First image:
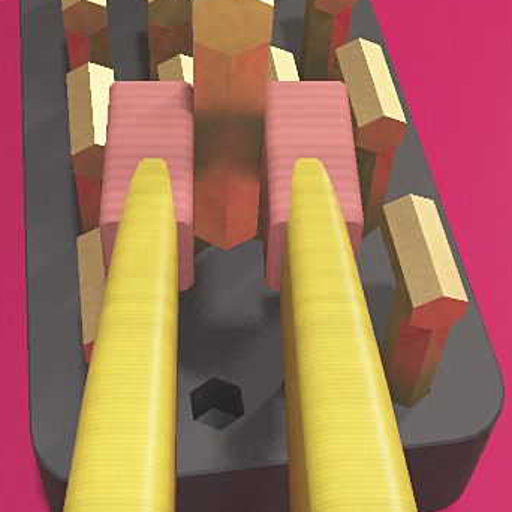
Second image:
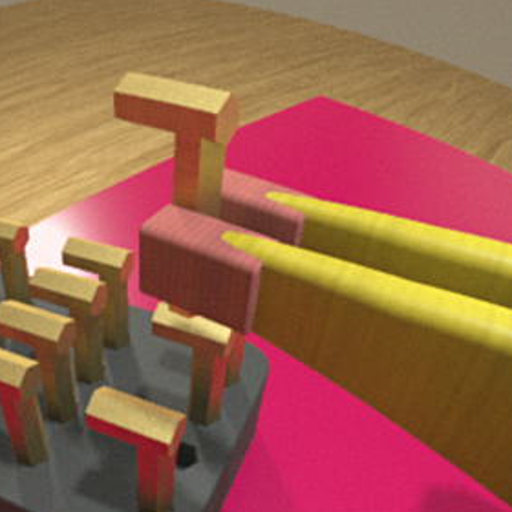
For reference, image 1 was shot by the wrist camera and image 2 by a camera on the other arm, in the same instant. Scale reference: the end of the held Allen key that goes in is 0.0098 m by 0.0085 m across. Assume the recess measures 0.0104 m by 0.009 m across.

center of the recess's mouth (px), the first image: [216, 403]
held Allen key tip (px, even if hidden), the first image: [225, 223]
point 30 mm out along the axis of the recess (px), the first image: [219, 310]
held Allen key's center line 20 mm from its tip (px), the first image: [227, 127]
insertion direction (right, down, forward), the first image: [0.00, 0.65, 0.76]
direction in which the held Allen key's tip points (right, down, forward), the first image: [0.00, 0.65, 0.76]
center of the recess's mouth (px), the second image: [180, 455]
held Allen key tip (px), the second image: [188, 305]
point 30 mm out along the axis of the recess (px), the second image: [186, 378]
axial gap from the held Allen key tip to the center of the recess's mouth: 50 mm
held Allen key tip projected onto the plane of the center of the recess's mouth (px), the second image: [178, 452]
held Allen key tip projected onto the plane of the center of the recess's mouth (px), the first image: [220, 397]

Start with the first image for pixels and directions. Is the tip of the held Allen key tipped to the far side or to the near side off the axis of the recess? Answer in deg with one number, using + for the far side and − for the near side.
0

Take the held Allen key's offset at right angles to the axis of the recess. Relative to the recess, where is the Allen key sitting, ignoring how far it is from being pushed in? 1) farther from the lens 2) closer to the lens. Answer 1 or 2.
1

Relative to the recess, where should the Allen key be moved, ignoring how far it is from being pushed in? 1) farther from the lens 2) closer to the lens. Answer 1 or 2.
2

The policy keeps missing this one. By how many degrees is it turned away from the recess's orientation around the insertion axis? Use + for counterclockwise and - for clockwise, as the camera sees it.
-7°

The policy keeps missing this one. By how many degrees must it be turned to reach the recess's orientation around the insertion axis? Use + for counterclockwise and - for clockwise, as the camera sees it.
7°

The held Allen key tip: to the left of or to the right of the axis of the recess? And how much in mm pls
right, 1 mm

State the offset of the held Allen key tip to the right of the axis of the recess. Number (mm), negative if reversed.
1

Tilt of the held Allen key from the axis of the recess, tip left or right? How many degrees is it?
0°
